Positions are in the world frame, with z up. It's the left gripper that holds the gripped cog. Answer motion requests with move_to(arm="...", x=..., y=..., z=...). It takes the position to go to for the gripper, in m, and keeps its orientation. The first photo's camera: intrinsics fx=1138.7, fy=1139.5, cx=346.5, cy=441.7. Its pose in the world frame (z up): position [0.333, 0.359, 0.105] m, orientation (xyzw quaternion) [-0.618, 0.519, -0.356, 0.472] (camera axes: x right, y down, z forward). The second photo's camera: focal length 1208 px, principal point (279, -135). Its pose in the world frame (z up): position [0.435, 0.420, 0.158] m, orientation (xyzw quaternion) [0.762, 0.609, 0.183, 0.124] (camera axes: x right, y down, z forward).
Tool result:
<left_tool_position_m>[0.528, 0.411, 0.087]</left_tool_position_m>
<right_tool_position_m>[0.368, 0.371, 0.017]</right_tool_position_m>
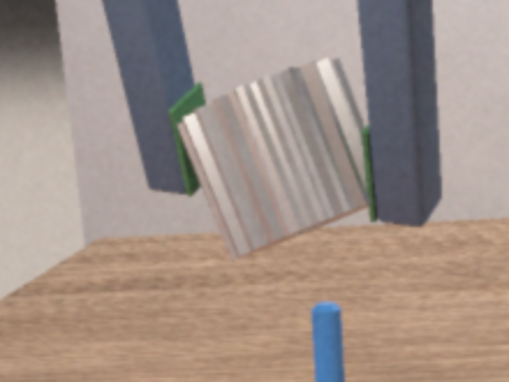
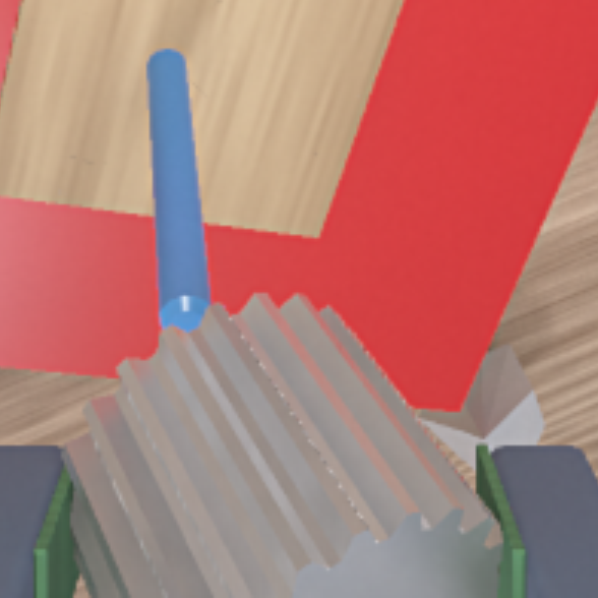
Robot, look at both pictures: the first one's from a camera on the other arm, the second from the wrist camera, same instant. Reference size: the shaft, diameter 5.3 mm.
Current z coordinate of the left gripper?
0.087 m
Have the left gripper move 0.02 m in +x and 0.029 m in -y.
move_to(arm="left", x=0.548, y=0.382, z=0.087)
